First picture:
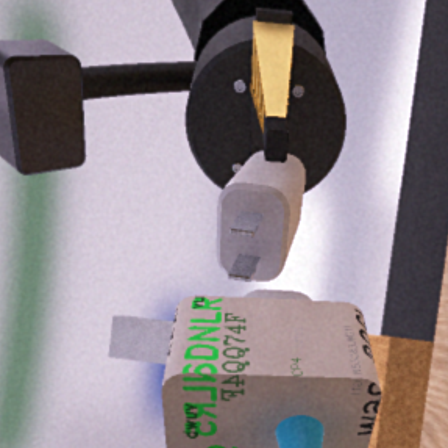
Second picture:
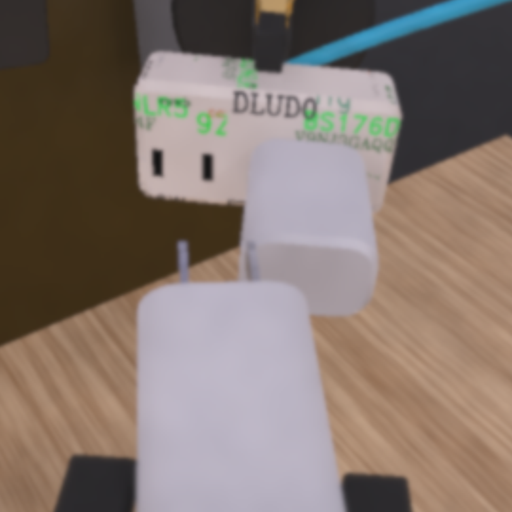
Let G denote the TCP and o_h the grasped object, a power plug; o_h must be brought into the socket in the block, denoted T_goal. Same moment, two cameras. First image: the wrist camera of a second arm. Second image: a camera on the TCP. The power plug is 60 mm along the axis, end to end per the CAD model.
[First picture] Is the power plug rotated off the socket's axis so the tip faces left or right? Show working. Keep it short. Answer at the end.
Tip at [240, 256]
50 mm back along its center line: [270, 202]
If it were straight, that would be at [243, 176]
The difference has a component of 26.6 px right
At about 3.01 px/mm, that's 26.6 / 3.01 = 8.8 mm
Its back end leans asin(8.8 / 50) = 10° that way, so its tip points left
So: left
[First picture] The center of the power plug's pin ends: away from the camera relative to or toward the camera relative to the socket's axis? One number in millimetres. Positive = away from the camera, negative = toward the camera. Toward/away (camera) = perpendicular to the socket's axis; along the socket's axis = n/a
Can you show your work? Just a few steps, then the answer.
The first picture: tip at [240, 256], socket at [292, 345]
The second picture: tip at [216, 251], socket at [182, 165]
Let g be the gap along the axis, d the offset away from the first picture's camera, and s the offset to the right in the first picture
s ≈ -11.0 mm
In the first picture it looks 24.4 mm out along the axis: 0.65 g - 0.76 d - 0.06 s = 24.4
In the second picture it looks 10.1 mm across the axis (right is positive): 0.99 d + 0.17 s = 10.1
Solving: g = 50.7 mm, d = 12.1 mm
So: 12.1
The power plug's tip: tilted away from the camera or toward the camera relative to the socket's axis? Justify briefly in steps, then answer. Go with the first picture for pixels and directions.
Tip at [240, 256]
50 mm back along its center line: [270, 202]
If it were straight, that would be at [243, 176]
The difference has a component of 23.8 px away from the camera
At about 2.85 px/mm, that's 23.8 / 2.85 = 8.4 mm
Its back end leans asin(8.4 / 50) = 10° that way, so its tip points toward the camera
So: toward
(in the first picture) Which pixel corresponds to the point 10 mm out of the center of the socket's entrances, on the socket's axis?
[290, 312]
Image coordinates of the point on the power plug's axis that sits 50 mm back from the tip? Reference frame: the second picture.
[238, 496]
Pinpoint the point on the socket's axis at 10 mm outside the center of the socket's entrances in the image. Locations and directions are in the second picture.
[177, 185]
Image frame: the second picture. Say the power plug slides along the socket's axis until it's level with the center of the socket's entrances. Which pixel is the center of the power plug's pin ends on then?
[234, 132]
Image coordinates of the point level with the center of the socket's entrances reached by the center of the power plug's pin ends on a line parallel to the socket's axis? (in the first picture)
[234, 394]
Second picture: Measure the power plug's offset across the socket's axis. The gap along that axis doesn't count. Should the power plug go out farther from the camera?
Yes
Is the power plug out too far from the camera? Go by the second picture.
No
